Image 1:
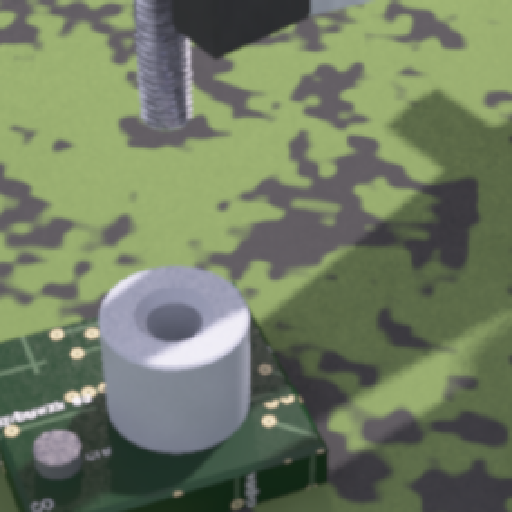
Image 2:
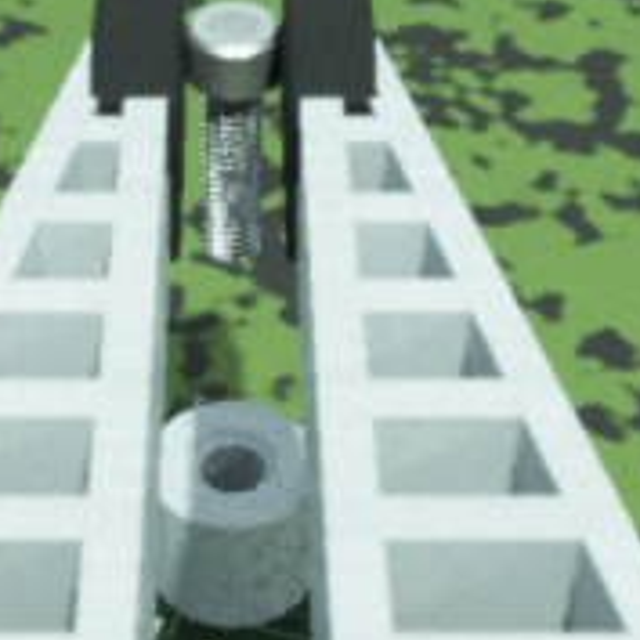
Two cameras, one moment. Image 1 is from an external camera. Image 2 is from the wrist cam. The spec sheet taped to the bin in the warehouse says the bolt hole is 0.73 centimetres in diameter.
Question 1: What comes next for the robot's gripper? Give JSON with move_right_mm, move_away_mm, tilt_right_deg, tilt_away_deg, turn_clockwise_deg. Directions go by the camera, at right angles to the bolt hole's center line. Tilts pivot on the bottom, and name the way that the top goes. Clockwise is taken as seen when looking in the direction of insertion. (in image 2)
{"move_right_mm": 0.1, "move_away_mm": 0.4, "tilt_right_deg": 0, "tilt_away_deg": 0, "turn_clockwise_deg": 0}
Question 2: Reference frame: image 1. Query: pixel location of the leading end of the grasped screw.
(166, 116)
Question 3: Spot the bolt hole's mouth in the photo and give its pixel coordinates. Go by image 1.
(173, 314)
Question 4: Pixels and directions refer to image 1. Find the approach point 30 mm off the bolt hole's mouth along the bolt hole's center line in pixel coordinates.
(163, 124)
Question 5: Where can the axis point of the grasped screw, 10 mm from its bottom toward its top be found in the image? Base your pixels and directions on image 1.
(162, 42)
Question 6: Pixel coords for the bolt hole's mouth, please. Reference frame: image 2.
(233, 460)
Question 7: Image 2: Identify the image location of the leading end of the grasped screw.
(232, 245)
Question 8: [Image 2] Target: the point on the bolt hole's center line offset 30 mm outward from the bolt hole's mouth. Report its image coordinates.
(233, 250)
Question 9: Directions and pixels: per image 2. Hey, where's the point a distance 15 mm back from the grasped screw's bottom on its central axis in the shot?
(233, 126)
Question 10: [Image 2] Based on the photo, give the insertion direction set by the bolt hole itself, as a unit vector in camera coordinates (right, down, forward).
[0.00, 0.85, 0.53]
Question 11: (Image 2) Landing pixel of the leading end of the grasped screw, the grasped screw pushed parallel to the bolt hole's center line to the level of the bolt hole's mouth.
(232, 463)
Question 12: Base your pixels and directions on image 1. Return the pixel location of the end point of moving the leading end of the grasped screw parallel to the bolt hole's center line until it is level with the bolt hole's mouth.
(177, 313)
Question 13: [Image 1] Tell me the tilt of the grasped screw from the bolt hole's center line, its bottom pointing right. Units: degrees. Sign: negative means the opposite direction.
0
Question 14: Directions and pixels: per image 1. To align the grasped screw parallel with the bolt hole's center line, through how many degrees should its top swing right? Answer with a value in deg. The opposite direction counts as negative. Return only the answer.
0
